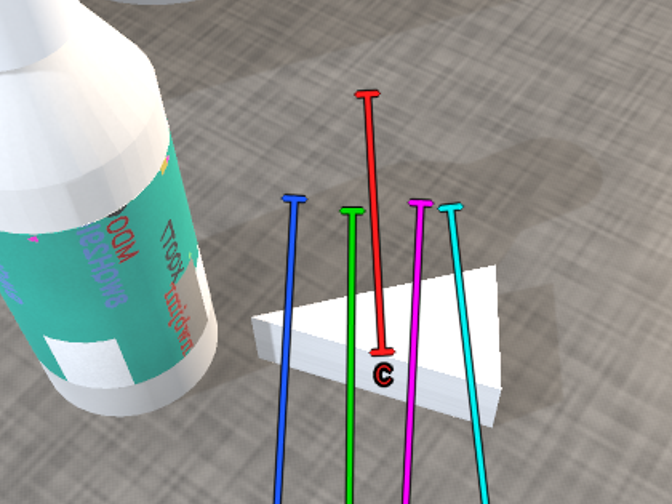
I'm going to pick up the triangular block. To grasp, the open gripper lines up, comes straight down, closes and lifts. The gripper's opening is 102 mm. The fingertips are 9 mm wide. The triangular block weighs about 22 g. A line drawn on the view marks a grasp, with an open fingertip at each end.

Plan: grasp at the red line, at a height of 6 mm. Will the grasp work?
No
